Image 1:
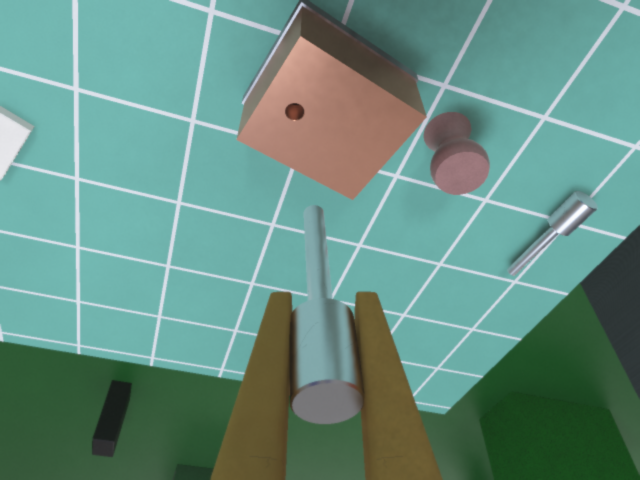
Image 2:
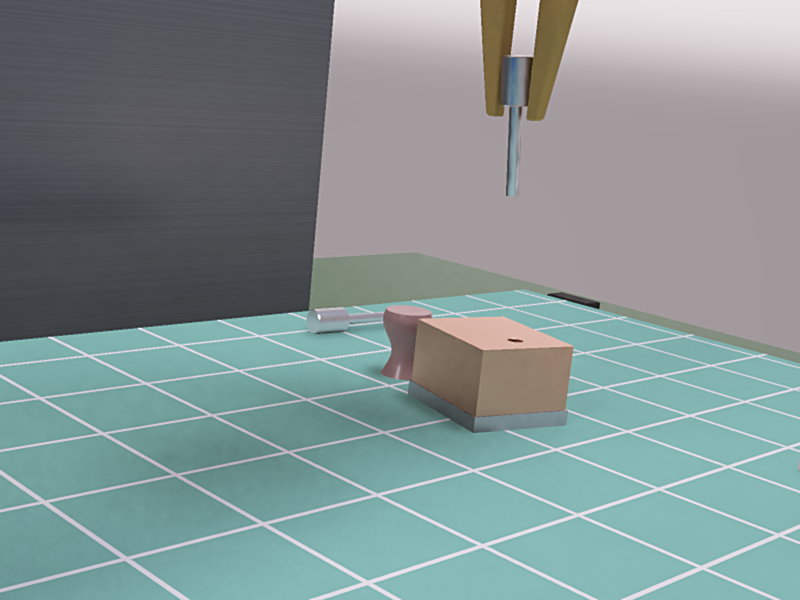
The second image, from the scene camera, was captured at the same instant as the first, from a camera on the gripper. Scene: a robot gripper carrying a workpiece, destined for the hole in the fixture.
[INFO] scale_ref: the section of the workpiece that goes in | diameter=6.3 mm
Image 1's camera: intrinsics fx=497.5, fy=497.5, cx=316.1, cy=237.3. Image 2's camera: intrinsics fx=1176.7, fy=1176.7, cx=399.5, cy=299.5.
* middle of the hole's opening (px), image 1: [294, 112]
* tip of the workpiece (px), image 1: [313, 213]
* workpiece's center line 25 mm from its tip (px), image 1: [317, 267]
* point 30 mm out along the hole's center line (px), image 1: [292, 151]
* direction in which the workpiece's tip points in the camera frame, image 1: [-0.05, -0.62, 0.78]
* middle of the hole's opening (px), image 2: [515, 340]
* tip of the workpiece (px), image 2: [512, 195]
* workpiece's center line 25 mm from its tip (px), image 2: [514, 144]
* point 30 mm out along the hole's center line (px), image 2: [522, 281]
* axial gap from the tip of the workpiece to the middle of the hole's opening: 72.1 mm
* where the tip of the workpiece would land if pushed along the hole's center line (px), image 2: [495, 338]
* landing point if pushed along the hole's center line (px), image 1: [314, 100]
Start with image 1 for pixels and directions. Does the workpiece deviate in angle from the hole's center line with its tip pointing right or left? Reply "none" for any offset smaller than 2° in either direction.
left
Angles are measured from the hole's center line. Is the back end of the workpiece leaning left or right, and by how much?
Right, 3°
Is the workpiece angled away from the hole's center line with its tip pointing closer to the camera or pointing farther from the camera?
farther
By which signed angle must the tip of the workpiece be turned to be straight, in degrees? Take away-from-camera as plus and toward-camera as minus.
-5°
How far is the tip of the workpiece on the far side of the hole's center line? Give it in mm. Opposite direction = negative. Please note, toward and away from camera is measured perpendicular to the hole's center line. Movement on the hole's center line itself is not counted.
-5.8
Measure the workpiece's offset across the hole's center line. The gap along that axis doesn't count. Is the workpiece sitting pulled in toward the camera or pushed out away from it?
Pulled in toward the camera, 5.8 mm.
